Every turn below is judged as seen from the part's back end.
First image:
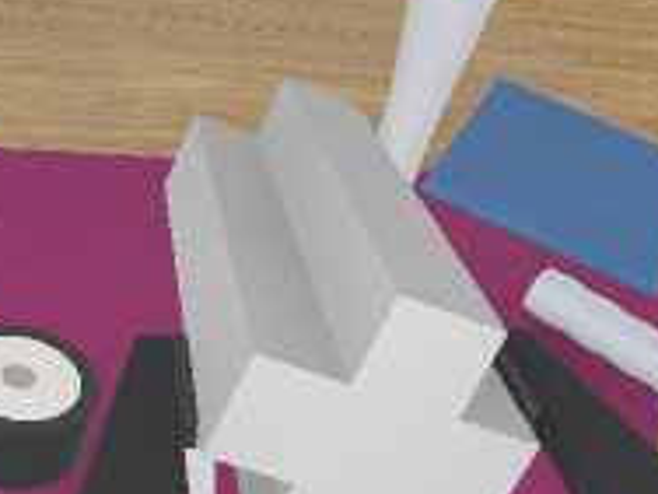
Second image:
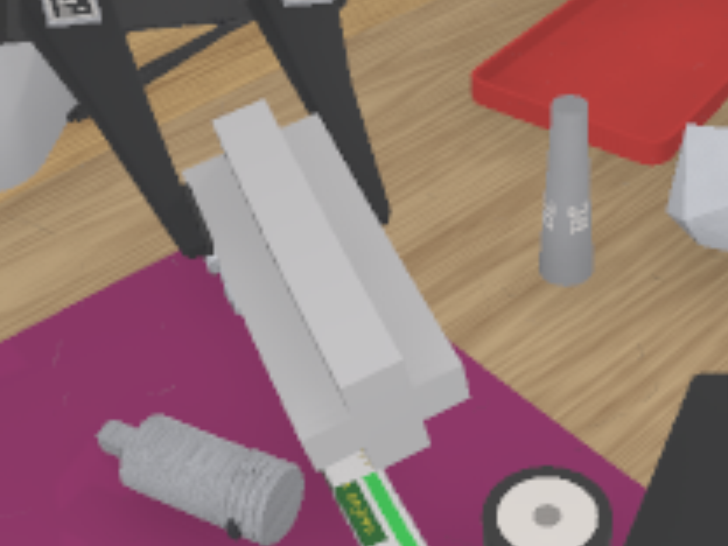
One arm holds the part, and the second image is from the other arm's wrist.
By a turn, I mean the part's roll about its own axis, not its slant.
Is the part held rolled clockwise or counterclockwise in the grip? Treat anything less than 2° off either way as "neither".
clockwise

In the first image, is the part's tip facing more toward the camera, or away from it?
away

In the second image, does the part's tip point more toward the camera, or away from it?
toward
